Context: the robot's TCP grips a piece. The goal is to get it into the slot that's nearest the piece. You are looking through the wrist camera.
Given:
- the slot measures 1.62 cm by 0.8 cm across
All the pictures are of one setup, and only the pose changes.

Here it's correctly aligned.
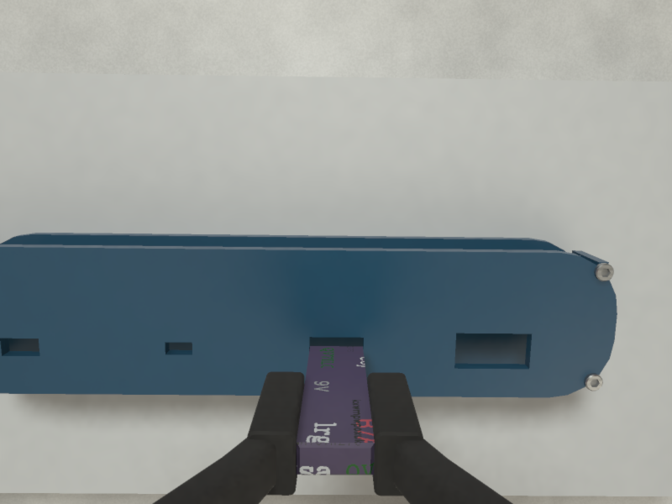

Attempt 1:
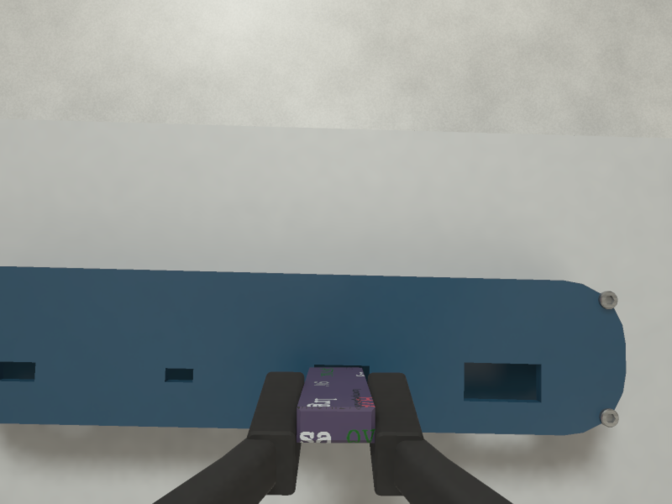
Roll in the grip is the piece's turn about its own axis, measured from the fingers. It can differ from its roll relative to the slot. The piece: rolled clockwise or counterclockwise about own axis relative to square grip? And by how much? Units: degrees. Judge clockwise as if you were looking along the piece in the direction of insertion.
0 degrees
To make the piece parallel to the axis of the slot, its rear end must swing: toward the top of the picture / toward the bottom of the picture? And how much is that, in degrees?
0 degrees
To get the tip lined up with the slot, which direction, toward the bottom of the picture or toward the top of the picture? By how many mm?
0.0 mm
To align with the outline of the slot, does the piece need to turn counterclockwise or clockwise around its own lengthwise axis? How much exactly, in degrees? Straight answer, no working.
1 degree clockwise
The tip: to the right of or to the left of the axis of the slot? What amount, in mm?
1.7 mm left
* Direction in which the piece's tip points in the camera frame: [-0.02, 0.07, 1.00]

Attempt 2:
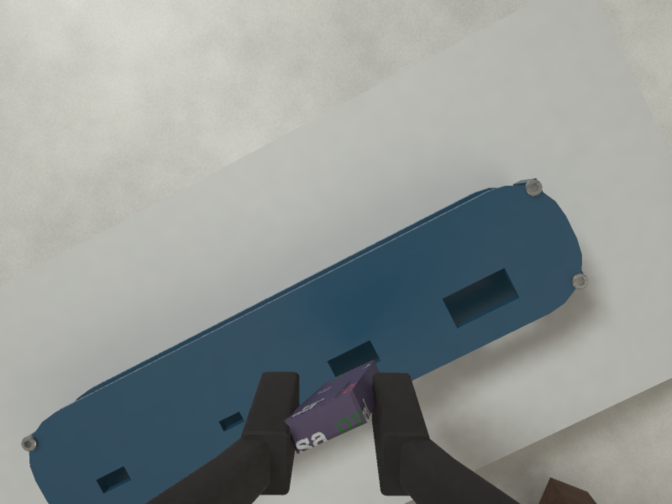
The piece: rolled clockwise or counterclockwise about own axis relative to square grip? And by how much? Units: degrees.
26 degrees counterclockwise
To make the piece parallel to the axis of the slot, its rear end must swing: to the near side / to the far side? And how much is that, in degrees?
9 degrees to the far side
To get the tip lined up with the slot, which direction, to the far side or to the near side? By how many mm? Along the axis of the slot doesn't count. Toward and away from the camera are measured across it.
1.5 mm to the far side
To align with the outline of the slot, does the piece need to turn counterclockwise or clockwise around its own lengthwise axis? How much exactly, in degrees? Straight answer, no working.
1 degree counterclockwise
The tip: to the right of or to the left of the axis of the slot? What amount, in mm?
1.0 mm right
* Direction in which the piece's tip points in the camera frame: [0.13, 0.09, 0.99]

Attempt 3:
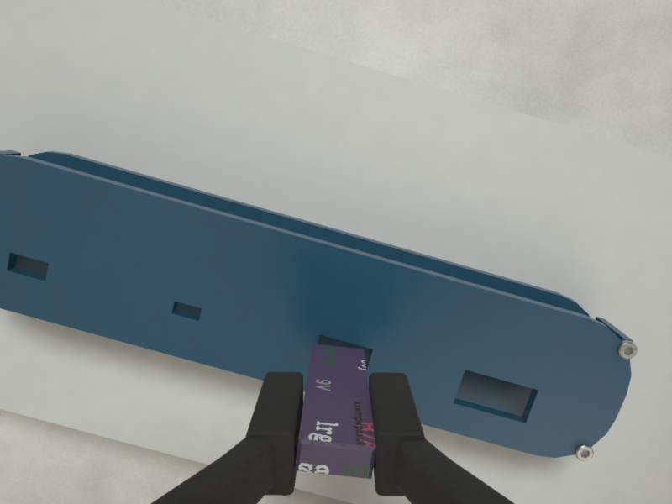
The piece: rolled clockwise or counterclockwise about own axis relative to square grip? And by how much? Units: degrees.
6 degrees clockwise
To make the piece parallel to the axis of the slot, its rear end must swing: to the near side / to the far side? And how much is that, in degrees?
2 degrees to the far side
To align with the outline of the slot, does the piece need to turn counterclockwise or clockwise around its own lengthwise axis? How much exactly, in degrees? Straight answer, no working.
9 degrees clockwise
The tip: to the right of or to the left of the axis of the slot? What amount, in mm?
1.8 mm left
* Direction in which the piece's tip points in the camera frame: [-0.01, -0.18, 0.98]

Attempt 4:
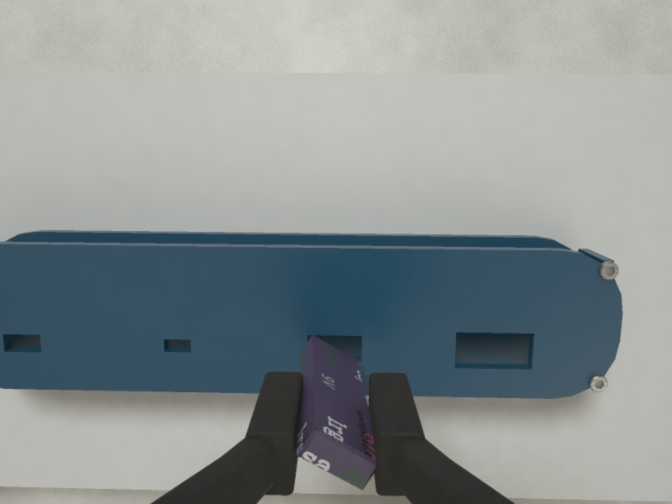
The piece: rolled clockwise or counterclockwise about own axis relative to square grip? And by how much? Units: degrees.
31 degrees clockwise
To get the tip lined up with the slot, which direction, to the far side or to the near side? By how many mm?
1.0 mm to the near side
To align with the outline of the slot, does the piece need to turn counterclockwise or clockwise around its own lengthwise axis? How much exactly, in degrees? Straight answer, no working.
31 degrees counterclockwise
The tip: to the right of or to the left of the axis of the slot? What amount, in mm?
1.5 mm left
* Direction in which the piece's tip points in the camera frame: [-0.07, -0.18, 0.98]

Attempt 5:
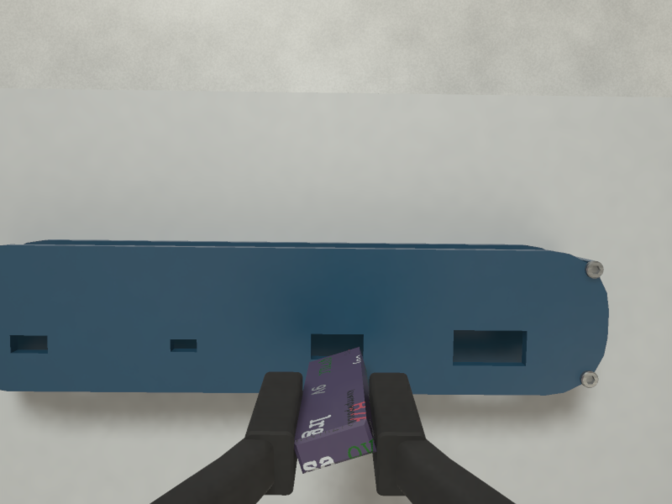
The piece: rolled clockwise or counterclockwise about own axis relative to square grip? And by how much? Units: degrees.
18 degrees counterclockwise
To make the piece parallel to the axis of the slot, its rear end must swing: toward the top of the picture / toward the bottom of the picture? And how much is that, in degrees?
0 degrees
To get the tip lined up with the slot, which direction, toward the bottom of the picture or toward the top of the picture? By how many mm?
2.8 mm up
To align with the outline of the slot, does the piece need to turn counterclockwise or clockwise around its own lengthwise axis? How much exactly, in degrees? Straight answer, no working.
18 degrees clockwise
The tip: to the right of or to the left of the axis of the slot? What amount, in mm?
0.2 mm right
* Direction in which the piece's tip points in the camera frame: [0.00, -0.08, 1.00]

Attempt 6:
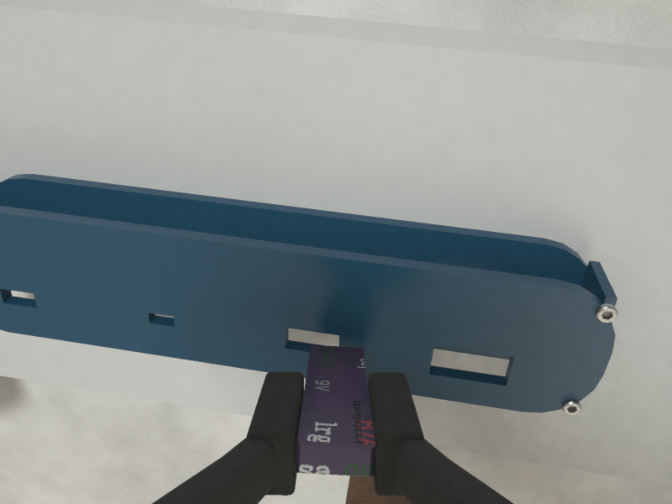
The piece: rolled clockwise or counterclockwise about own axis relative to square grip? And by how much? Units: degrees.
3 degrees clockwise
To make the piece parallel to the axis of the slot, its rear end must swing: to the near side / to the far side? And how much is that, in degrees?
21 degrees to the far side
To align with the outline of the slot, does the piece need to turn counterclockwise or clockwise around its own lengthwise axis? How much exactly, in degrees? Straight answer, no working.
1 degree clockwise
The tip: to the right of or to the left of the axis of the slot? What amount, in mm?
8.0 mm right
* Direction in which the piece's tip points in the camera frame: [-0.01, -0.18, 0.98]
